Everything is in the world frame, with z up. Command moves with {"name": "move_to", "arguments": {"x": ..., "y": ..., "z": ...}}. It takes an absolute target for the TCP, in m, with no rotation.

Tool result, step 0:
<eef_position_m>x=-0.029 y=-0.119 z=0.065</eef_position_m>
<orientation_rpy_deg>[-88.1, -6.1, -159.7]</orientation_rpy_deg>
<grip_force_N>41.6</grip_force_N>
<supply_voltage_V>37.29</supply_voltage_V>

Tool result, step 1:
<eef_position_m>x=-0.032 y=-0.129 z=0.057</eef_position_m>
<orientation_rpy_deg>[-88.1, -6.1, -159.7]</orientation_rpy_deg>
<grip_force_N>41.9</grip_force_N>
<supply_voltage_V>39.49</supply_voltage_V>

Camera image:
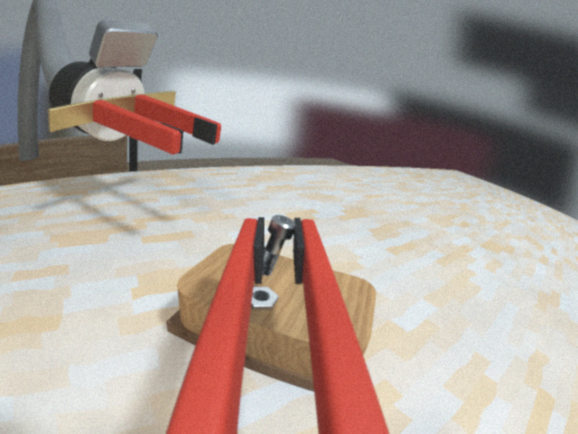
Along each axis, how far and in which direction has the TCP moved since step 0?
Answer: x=-0.003 y=-0.010 z=-0.008
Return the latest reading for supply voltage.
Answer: 39.49 V
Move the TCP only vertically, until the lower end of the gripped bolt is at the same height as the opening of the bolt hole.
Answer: {"name": "move_to", "arguments": {"x": -0.032, "y": -0.129, "z": 0.043}}
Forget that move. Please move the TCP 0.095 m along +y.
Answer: {"name": "move_to", "arguments": {"x": -0.032, "y": -0.034, "z": 0.057}}
